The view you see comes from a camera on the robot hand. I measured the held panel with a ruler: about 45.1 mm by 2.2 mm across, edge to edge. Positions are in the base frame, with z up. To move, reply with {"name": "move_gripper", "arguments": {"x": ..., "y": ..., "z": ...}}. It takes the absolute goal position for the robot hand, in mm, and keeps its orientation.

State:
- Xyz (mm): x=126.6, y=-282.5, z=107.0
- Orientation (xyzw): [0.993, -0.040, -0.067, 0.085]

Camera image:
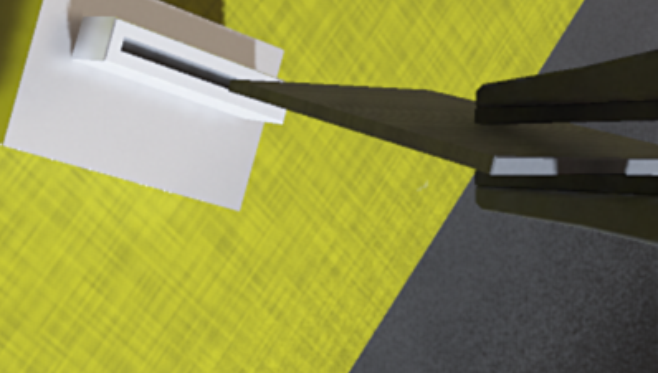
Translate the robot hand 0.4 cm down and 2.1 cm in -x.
{"name": "move_gripper", "arguments": {"x": 105.6, "y": -282.5, "z": 103.0}}
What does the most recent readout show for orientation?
[0.993, -0.040, -0.067, 0.085]
